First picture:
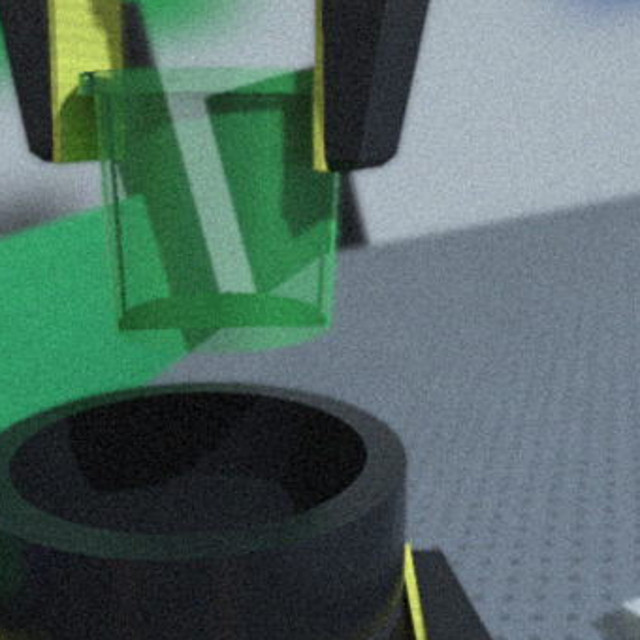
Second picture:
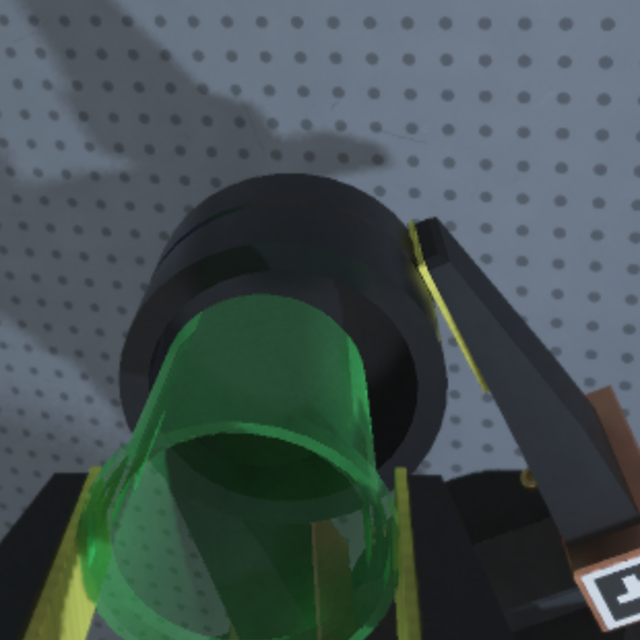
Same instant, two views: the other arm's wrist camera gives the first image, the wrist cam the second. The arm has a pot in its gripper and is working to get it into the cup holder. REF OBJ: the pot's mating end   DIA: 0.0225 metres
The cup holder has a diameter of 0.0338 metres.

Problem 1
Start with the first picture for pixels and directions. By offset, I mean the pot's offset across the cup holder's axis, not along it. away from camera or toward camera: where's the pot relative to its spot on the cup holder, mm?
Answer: away from camera, 8 mm
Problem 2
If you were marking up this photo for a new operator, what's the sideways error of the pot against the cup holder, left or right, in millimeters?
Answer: Right, 3 mm
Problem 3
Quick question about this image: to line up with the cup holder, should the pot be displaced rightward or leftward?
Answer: It should be displaced leftward.
